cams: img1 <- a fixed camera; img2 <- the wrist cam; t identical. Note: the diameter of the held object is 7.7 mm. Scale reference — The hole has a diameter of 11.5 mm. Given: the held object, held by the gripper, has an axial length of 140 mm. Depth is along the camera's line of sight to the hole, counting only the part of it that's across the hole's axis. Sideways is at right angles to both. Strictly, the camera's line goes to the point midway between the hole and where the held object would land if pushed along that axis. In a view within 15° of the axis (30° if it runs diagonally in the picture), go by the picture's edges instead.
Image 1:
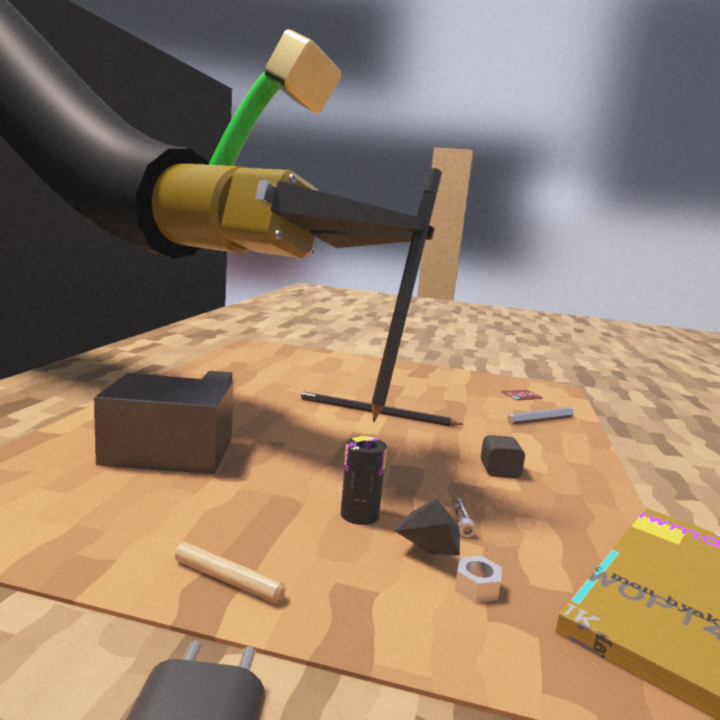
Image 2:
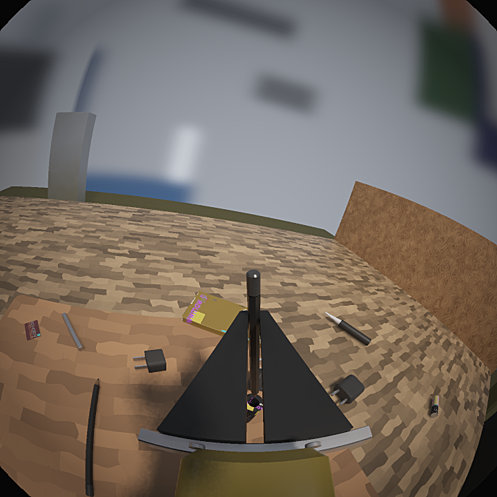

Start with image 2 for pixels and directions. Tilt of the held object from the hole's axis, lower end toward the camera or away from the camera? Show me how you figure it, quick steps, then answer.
Lower end at (254, 396)
50 mm back along its center line: (254, 369)
If it were straight, that would be at (273, 370)
The difference has a component of 7.8 px toward the camera
At about 0.97 px/mm, that's 7.8 / 0.97 = 8.0 mm
Its tail end leans asin(8.0 / 50) = 9° that way, so its lower end points away from the camera
Answer: away
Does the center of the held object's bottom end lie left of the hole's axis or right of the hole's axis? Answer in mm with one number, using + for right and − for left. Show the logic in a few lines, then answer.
Lower end at (254, 396), hole at (253, 402)
Gap along the axis ≈ 12.2 mm
Pushed straight in, it lands at (251, 401)
Its miss has a component of 2.8 px left
Scale that way ≈ 0.97 px/mm
Offset = 2.8 / 0.97 = 2.9 mm
Answer: -2.9
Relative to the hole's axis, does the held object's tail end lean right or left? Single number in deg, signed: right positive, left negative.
-14
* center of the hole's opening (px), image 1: (366, 444)
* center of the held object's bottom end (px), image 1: (373, 422)
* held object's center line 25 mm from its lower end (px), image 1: (384, 377)
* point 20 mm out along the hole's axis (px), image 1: (370, 409)
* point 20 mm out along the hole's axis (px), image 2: (259, 394)
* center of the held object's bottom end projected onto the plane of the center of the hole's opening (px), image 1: (371, 443)
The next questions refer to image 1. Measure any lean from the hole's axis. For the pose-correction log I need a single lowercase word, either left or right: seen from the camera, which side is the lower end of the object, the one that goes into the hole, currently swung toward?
left
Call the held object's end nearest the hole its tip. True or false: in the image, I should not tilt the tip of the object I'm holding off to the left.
True
